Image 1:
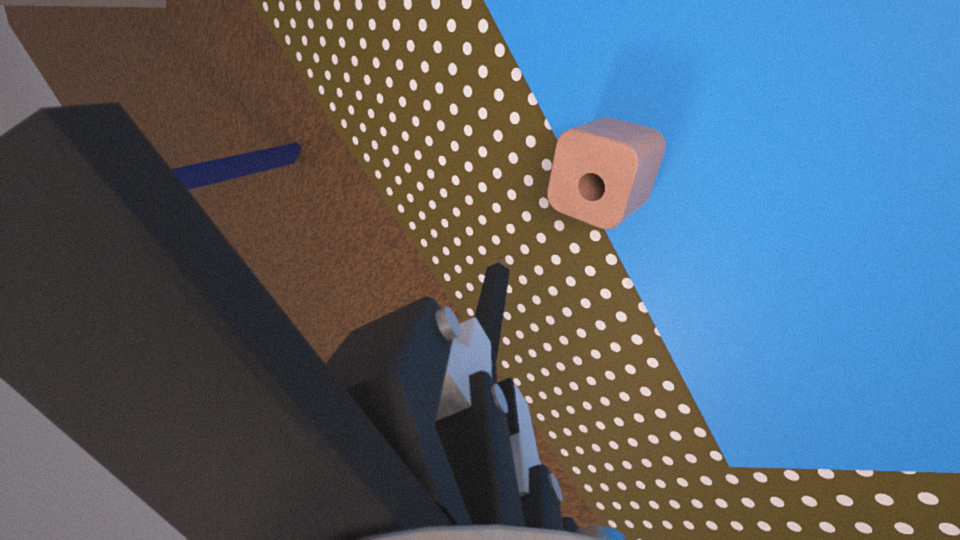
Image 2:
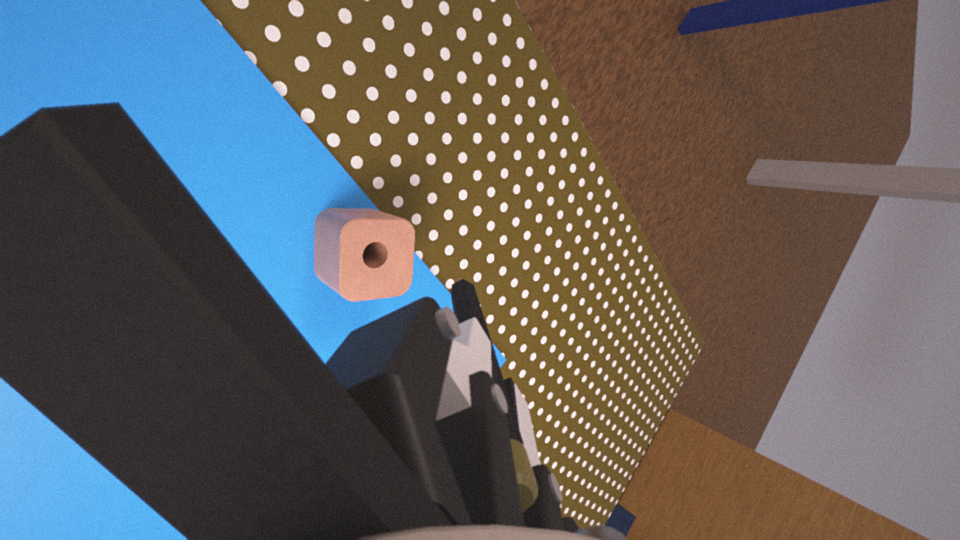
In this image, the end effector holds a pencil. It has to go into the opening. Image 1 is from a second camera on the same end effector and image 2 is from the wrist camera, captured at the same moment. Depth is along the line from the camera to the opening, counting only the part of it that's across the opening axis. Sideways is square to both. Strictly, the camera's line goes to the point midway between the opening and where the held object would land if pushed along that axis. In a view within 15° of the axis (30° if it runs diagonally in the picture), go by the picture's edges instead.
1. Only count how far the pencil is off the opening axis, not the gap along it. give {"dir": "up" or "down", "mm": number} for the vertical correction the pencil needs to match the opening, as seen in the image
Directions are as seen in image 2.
{"dir": "down", "mm": 5.6}

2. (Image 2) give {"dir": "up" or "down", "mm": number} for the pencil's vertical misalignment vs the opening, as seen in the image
{"dir": "up", "mm": 5.6}

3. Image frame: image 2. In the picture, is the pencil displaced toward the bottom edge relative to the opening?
No

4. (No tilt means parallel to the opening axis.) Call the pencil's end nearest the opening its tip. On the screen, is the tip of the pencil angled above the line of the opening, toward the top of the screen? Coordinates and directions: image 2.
Yes

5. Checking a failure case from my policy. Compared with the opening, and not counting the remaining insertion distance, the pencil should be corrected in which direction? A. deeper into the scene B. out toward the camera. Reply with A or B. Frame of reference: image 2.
A

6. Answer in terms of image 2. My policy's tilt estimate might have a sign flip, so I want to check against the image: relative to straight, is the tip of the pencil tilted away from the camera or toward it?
The tip is tilted away from the camera.

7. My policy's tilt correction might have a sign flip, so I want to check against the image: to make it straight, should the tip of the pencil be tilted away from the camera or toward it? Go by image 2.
The tip should be tilted toward the camera.
